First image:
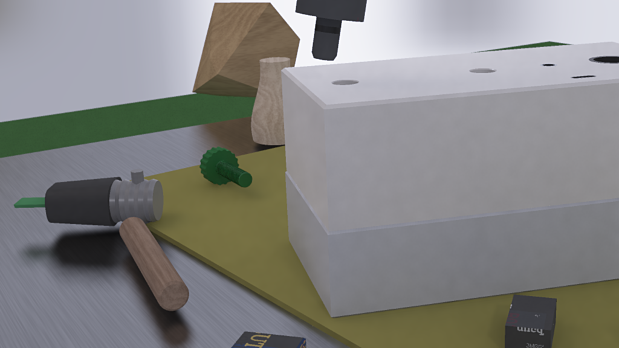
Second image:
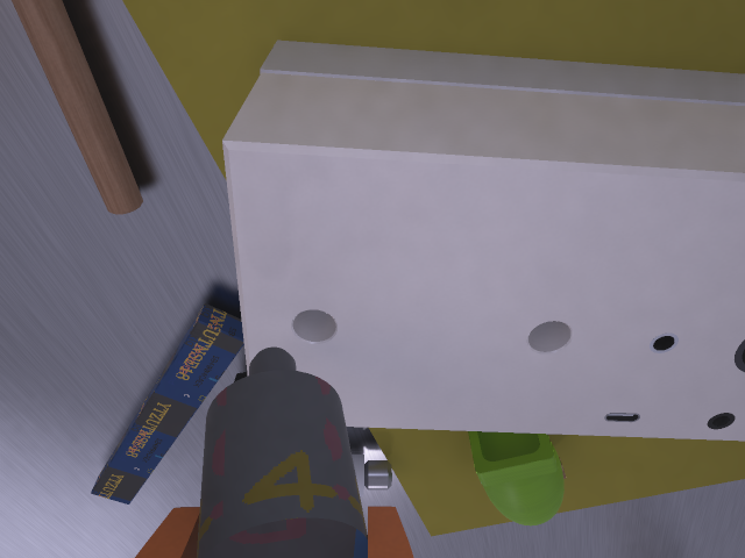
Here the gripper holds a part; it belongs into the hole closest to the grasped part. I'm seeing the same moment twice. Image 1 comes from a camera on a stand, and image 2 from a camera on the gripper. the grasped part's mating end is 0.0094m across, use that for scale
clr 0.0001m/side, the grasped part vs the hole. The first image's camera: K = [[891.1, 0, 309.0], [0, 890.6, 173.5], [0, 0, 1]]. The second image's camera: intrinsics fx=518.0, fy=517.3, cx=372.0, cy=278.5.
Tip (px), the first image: [323, 59]
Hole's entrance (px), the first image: [345, 82]
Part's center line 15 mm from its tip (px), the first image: [329, 17]
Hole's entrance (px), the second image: [314, 327]
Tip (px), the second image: [272, 360]
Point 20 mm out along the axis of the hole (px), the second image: [306, 397]
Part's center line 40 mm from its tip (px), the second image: [284, 551]
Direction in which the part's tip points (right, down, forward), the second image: [-0.20, -0.58, 0.79]
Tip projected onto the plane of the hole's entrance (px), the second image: [278, 330]
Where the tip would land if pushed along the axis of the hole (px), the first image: [324, 84]
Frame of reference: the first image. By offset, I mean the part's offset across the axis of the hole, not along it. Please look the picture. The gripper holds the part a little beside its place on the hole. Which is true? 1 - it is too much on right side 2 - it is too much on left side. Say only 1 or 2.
2
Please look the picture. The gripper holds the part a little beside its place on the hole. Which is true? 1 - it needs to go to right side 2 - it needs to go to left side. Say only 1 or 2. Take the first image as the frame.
1
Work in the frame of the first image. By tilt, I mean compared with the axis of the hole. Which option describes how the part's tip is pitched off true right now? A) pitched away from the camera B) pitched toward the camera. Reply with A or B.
B
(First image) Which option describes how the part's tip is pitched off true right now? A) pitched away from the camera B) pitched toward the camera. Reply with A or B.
B
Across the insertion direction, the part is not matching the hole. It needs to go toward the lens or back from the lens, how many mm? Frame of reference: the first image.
Back from the lens, 3 mm.
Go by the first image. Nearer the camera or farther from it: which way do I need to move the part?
Farther from it.
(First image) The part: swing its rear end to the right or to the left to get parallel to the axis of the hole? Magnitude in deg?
Left, 10°
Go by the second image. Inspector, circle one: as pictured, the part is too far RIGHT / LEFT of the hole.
Left
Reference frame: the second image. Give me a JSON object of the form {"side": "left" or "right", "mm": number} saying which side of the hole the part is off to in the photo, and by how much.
{"side": "left", "mm": 8}
